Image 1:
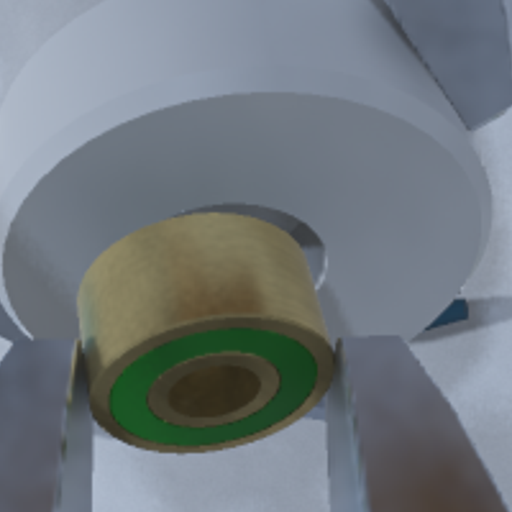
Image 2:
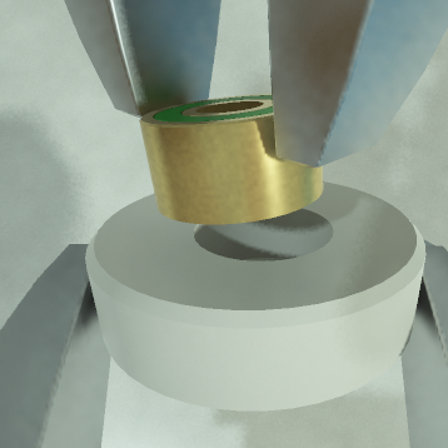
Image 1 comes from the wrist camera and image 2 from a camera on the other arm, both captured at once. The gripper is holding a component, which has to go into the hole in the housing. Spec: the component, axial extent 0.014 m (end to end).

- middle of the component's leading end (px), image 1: (194, 295)
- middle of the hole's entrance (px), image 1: (223, 275)
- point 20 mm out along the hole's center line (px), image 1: (238, 400)
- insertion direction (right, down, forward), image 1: [-0.09, -0.86, 0.50]
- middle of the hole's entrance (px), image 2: (263, 229)
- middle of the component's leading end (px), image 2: (240, 193)
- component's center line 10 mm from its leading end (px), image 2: (232, 133)
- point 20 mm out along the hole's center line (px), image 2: (261, 128)
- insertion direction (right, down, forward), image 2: [0.02, 0.86, 0.51]
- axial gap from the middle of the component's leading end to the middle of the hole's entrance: 11.9 mm
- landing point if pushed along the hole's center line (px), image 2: (242, 256)
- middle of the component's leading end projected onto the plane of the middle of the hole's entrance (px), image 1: (187, 219)
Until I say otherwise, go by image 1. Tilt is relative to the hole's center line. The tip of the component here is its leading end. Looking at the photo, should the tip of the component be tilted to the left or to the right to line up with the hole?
To the right.
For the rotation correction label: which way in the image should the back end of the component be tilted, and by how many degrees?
Left, 5°
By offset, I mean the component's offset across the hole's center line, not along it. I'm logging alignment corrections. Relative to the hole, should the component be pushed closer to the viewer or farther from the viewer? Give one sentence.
It should be pushed farther from the viewer.
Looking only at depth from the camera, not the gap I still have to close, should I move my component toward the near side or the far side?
Toward the far side.
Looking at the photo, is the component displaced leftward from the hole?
Yes
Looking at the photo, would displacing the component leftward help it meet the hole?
No
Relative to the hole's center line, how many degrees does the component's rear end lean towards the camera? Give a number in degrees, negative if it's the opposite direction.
1
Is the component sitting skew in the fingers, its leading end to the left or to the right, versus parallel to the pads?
left
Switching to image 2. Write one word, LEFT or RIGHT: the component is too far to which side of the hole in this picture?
LEFT
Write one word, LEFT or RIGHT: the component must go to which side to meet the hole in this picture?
RIGHT
